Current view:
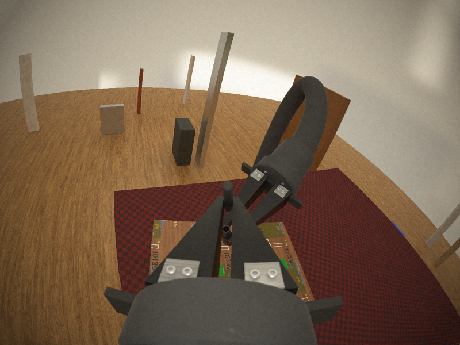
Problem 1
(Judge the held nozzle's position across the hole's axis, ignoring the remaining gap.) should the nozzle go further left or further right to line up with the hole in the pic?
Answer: further left

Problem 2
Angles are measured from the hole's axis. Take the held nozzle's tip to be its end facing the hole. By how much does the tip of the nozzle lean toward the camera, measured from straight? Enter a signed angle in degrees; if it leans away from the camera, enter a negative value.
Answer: -4°

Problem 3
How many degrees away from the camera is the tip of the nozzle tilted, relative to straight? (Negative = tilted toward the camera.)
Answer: 4°

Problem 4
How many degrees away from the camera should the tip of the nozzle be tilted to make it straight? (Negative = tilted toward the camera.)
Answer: -4°
